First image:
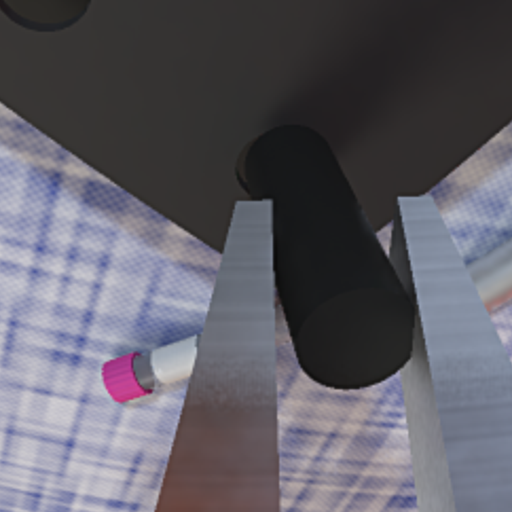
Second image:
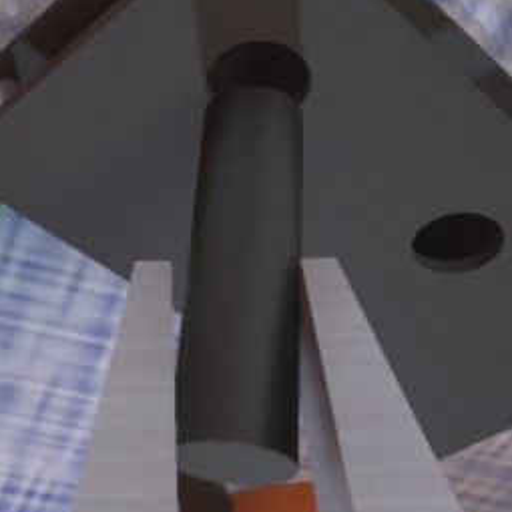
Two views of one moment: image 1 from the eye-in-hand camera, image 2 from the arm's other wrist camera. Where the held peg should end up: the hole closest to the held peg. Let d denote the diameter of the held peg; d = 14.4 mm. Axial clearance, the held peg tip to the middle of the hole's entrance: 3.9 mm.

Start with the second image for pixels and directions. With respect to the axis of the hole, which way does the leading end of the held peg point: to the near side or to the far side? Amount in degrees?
Near side, 10.8°
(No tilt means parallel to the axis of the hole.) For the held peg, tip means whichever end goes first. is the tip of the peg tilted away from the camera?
no
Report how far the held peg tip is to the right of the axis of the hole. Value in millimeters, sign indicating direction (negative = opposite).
-1
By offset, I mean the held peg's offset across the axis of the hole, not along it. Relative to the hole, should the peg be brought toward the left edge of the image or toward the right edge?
It should be brought toward the right edge.
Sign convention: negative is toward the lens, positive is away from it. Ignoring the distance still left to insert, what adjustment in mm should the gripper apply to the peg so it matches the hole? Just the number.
-3
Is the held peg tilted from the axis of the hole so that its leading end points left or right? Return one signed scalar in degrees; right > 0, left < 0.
6.3
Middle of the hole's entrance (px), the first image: (282, 168)
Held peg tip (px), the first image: (289, 166)
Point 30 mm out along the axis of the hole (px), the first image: (298, 297)
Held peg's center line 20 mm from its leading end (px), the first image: (312, 226)
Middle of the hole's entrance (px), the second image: (258, 82)
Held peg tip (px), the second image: (253, 117)
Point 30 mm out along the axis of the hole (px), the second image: (272, 243)
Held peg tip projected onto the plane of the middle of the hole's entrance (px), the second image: (252, 99)
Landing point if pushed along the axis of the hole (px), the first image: (287, 151)
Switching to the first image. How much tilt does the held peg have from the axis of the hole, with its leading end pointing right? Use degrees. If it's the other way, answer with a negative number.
-6.2
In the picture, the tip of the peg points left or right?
left
